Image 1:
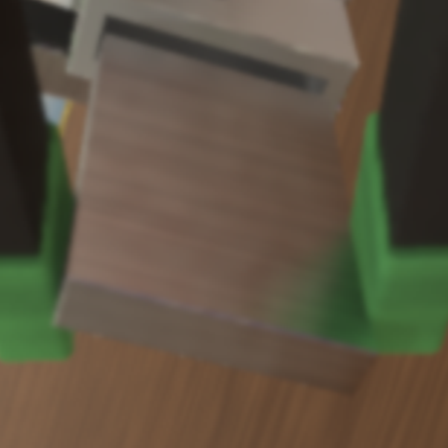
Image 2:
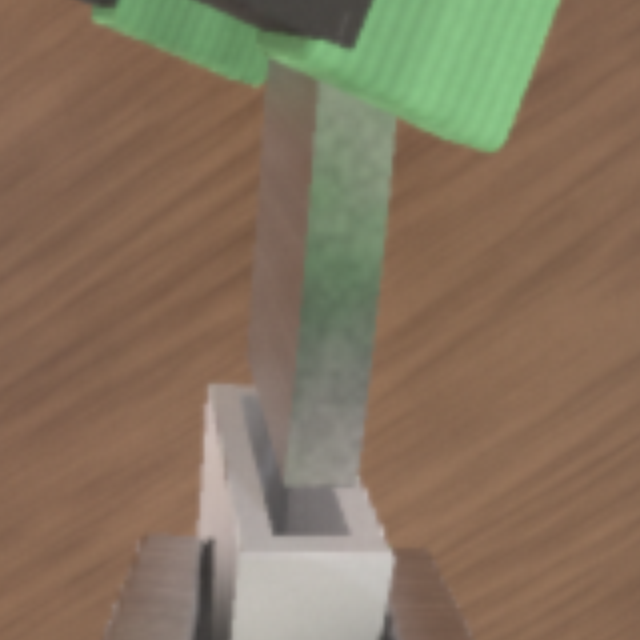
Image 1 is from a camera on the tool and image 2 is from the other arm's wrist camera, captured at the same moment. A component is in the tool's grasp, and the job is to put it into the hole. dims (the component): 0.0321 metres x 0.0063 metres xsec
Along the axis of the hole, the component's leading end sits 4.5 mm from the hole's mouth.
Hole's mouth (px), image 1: (212, 70)
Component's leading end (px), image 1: (211, 86)
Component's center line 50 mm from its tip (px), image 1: (216, 310)
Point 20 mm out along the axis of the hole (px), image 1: (213, 141)
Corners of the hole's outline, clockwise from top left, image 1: (105, 14), (329, 79), (311, 122), (93, 60)
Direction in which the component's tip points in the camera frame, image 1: [0.01, -0.66, 0.75]
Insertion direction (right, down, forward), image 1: [0.01, -0.66, 0.75]
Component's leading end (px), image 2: (294, 414)
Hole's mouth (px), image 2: (287, 455)
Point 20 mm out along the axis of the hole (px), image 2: (305, 262)
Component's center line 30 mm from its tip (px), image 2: (320, 109)
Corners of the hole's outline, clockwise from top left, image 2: (238, 394), (298, 395), (351, 535), (272, 535)
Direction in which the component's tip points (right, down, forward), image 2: [-0.05, 0.96, 0.27]
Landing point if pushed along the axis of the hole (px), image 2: (290, 456)
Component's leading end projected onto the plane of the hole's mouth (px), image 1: (211, 71)

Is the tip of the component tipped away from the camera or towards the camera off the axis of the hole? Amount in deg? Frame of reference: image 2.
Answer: 0°

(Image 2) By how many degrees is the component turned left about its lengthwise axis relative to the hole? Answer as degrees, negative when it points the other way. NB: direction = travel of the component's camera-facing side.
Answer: 0

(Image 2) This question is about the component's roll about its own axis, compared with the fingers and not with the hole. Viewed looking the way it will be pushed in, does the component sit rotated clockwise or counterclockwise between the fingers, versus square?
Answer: clockwise

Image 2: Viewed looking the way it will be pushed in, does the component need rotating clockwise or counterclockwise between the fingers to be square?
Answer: counterclockwise
